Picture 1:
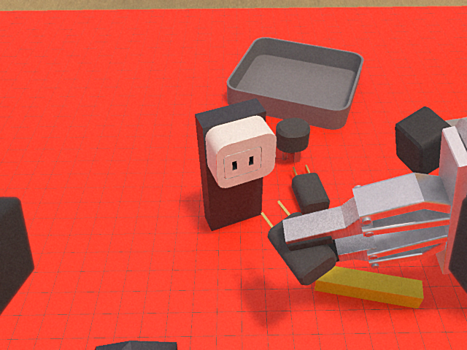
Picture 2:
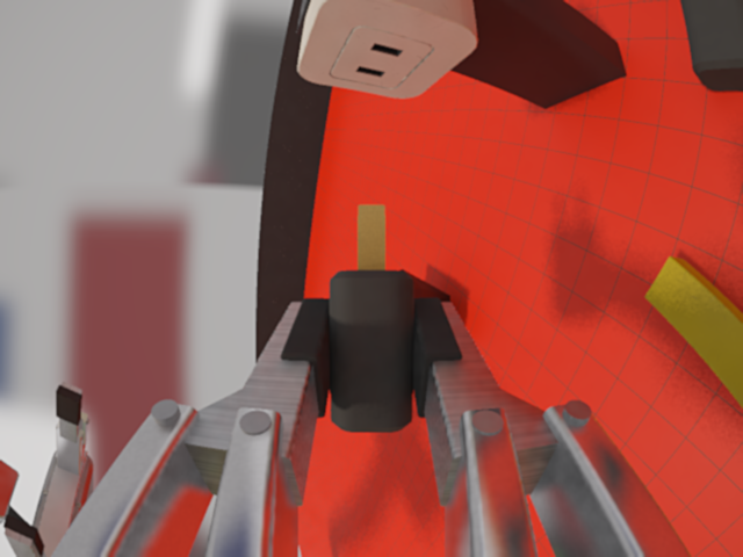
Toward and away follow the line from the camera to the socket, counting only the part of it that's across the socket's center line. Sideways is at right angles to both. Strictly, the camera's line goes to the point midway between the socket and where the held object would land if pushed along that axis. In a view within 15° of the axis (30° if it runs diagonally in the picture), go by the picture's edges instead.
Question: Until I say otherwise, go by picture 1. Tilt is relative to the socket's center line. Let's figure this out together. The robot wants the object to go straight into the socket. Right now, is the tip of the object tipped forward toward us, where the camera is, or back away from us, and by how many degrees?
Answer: Forward toward us, 2 degrees.
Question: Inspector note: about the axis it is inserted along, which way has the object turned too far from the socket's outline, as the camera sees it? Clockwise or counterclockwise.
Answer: counterclockwise
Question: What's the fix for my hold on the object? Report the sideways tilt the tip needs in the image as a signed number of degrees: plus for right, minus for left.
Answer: 5°
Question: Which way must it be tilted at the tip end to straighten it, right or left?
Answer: right
